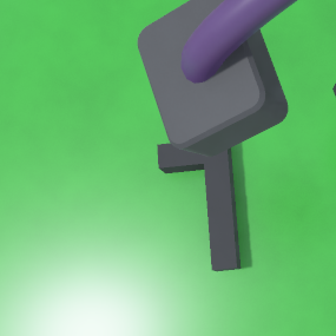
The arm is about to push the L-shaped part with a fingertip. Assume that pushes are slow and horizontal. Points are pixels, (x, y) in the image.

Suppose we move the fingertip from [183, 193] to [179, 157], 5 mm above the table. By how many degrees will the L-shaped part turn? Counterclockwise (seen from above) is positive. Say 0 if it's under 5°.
-6
